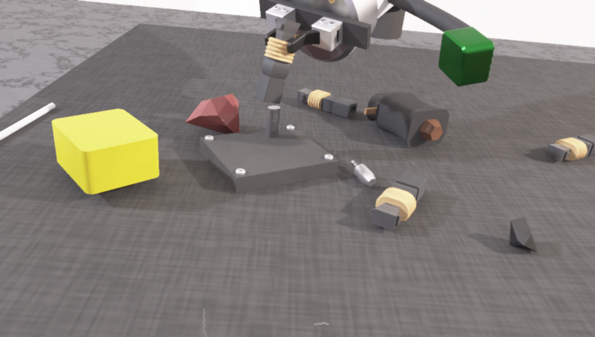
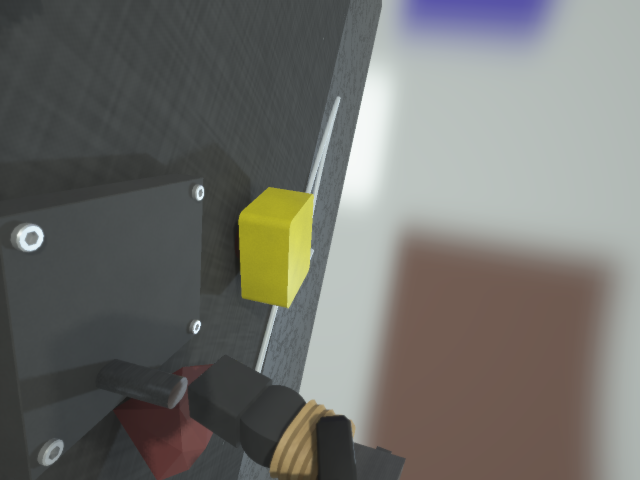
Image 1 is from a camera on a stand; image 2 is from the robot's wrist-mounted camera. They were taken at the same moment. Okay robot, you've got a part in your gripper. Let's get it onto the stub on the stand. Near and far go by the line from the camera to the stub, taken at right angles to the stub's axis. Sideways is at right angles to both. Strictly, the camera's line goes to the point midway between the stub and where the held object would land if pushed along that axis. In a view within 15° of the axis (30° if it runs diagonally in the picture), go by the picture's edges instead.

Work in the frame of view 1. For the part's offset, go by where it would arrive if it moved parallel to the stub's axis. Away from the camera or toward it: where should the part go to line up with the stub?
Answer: Away from it

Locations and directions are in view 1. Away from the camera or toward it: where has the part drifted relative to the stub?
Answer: Toward it

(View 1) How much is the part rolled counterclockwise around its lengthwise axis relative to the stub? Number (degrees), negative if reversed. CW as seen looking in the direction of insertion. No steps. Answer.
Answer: 10

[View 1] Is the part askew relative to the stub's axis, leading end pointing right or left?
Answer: Left

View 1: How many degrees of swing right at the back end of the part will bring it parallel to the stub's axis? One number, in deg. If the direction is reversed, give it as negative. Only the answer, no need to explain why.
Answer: -12

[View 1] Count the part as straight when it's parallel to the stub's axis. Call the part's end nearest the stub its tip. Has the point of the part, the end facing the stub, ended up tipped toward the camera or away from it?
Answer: Toward the camera

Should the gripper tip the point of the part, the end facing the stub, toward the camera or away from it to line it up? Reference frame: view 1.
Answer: Away from it

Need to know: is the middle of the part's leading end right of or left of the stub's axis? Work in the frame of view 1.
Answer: Left

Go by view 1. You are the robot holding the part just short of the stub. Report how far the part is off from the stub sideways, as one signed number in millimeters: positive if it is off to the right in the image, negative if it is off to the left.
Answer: -6.0 mm

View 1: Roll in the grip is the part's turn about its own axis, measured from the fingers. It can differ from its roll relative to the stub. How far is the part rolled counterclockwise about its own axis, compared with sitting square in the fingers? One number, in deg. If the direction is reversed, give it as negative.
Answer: -17
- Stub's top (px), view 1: [274, 107]
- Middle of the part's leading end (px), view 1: [266, 100]
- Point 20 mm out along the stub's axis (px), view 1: [275, 82]
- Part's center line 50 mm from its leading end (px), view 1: [284, 36]
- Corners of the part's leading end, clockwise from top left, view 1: [253, 96], [269, 99], [280, 104], [263, 101]
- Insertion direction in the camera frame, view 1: [-0.09, 0.89, 0.45]
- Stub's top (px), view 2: [177, 392]
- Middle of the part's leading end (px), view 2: [208, 384]
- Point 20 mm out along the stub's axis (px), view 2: [239, 409]
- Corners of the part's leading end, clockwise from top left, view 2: [186, 386], [225, 352], [226, 383], [189, 418]
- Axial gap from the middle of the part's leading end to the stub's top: 6.3 mm
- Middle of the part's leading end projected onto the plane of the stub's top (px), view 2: [190, 379]
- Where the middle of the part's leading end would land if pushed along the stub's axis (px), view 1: [266, 108]

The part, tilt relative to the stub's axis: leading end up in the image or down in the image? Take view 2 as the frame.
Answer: Up

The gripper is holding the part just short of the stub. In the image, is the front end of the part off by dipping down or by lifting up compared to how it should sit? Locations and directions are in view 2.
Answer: up
